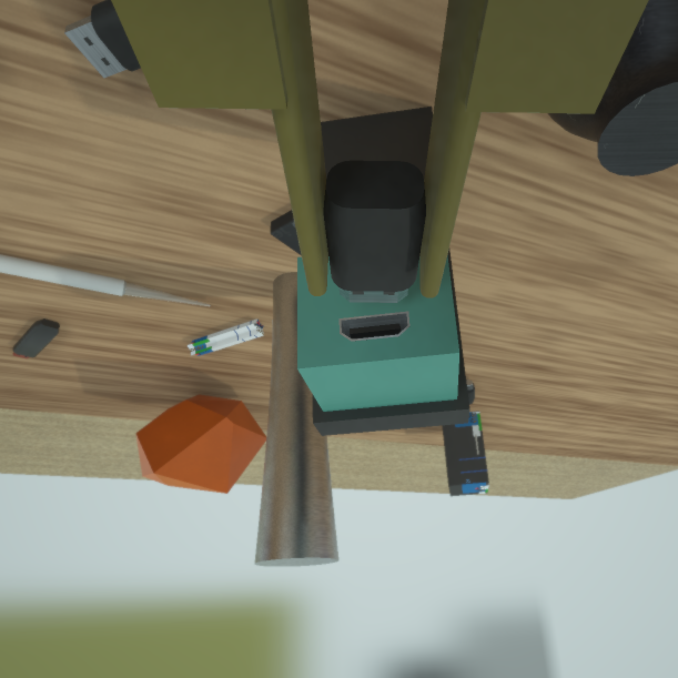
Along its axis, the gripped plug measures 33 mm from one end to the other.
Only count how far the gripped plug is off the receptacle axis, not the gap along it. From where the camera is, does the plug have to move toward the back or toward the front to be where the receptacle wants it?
front
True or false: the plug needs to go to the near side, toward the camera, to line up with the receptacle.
True
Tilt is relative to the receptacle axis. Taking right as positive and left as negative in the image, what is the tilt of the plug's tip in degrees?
-7°
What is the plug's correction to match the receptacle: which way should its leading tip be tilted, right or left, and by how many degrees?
Right, 7 degrees
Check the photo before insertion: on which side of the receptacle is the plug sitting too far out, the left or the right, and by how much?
The right, 1.5 mm
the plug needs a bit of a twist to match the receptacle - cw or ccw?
ccw
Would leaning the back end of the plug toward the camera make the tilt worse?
Yes
